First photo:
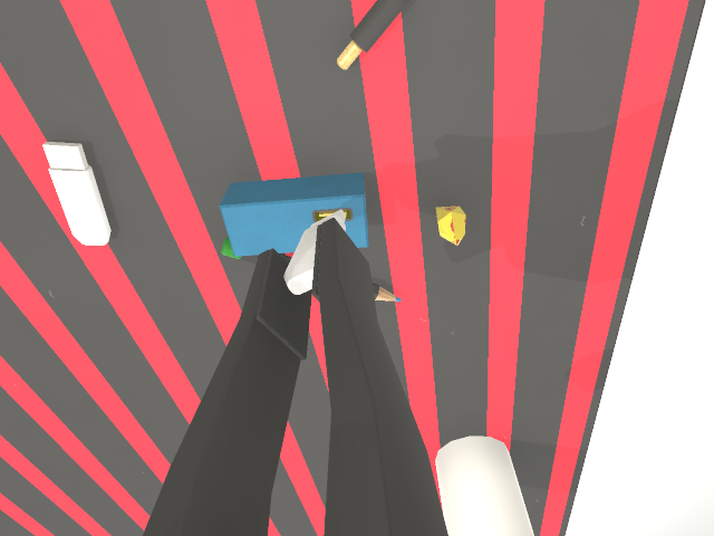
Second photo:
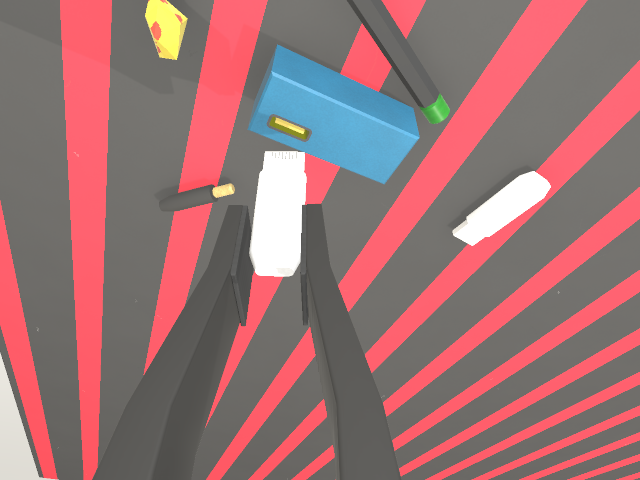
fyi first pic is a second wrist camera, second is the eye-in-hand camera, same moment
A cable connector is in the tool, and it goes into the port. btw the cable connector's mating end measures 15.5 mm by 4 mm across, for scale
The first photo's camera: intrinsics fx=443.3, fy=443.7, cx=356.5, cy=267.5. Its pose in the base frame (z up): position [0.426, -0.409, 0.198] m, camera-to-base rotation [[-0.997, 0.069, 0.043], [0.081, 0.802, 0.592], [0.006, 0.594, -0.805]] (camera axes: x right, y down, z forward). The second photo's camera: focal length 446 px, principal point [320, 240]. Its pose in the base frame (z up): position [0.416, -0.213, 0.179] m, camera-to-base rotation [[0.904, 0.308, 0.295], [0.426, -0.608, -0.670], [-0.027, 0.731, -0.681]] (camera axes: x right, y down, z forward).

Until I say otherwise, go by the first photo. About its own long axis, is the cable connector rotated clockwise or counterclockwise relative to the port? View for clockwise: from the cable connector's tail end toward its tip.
counterclockwise

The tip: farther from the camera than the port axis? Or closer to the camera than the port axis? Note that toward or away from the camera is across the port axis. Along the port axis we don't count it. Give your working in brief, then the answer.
The first photo: tip at [328, 220], port at [332, 215]
The second photo: tip at [285, 154], port at [289, 128]
Let g be the gap along the axis, d the offset away from the first photo's camera, and s the offset to the right in the first photo
s ≈ -1.6 mm
In the first photo it looks 2.4 mm out along the axis: 0.5 g + 0.87 d + 0.01 s = 2.4
In the second photo it looks 10.2 mm out along the axis: 0.55 g - 0.75 d - 0.38 s = 10.2
Solving: g = 11.9 mm, d = -4.1 mm
Answer: closer

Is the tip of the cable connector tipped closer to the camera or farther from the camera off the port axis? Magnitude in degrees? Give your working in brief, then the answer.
If it were straight, the cable connector would be seen about 31° from end-on
It's seen about 23° from end-on
Its tail end leans 31 - 23 = 8° closer to the camera, so its tip points farther from the camera
Answer: 8° farther

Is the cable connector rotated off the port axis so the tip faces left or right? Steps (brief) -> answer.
Tip at [328, 220]
50 mm back along its center line: [307, 278]
If it were straight, that would be at [321, 297]
The difference has a component of 15.9 px left
At about 3.08 px/mm, that's 15.9 / 3.08 = 5.2 mm
Its tail end leans asin(5.2 / 50) = 6° that way, so its tip points right
Answer: right
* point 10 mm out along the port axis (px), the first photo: [331, 227]
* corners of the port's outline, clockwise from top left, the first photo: [314, 212], [350, 209], [351, 218], [315, 221]
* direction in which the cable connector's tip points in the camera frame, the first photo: [0.08, -0.47, 0.88]
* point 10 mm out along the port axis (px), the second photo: [287, 142]
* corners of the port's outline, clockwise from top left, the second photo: [272, 115], [310, 131], [305, 140], [268, 125]
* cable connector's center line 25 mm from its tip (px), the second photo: [280, 205]
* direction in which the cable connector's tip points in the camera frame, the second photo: [0.02, -0.84, 0.54]
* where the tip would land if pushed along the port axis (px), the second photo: [287, 137]
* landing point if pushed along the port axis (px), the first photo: [329, 207]
